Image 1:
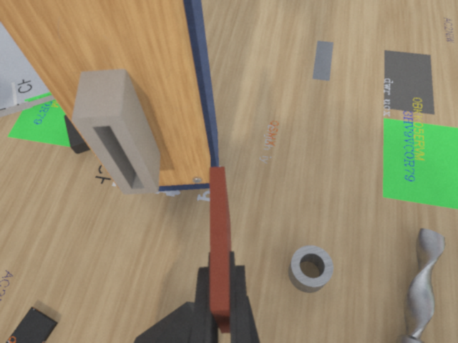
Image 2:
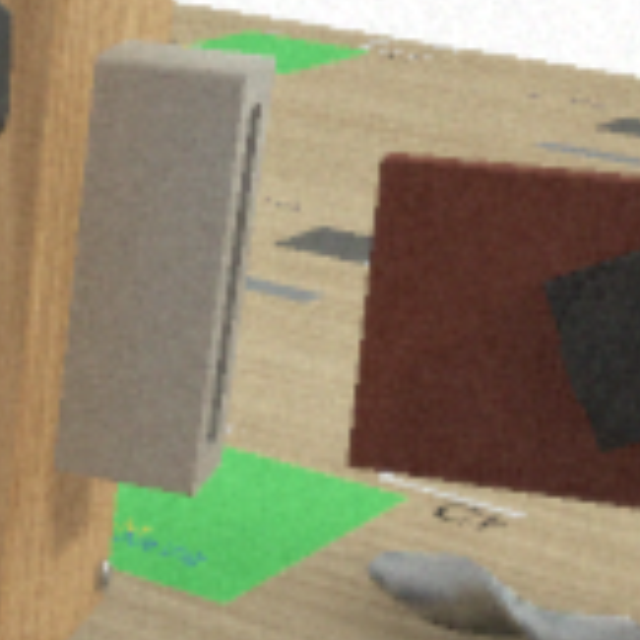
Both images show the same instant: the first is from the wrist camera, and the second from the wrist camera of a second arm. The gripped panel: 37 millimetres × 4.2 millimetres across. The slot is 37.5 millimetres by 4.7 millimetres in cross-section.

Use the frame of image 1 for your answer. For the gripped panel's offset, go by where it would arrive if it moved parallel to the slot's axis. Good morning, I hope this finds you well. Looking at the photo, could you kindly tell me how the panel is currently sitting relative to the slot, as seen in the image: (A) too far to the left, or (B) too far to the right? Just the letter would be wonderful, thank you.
B

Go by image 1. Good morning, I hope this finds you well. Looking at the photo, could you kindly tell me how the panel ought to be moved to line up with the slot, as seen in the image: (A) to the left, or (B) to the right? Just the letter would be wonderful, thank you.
A

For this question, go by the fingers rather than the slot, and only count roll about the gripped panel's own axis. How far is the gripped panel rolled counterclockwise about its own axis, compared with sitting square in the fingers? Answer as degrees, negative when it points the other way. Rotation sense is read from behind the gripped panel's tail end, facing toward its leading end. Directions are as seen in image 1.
0

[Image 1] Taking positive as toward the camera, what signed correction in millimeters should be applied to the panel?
+3 mm

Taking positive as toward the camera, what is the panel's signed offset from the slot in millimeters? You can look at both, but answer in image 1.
-3 mm

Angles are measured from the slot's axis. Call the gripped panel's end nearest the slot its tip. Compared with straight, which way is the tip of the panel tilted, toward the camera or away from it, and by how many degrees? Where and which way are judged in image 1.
Away from the camera, 2°

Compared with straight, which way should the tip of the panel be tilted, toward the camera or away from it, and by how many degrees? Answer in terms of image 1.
Toward the camera, 2°

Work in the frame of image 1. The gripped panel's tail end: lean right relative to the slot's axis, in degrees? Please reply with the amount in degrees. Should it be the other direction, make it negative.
-1
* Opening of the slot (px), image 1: (122, 162)
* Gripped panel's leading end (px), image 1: (221, 197)
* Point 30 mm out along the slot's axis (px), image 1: (112, 258)
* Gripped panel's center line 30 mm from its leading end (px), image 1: (223, 295)
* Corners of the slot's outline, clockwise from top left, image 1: (92, 126), (109, 125), (145, 188), (131, 189)
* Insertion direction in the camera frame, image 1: [-0.04, -0.88, 0.48]
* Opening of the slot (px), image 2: (232, 281)
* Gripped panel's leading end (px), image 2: (366, 312)
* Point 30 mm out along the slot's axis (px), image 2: (519, 326)
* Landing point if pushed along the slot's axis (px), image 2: (285, 299)
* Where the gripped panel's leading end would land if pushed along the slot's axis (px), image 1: (220, 170)
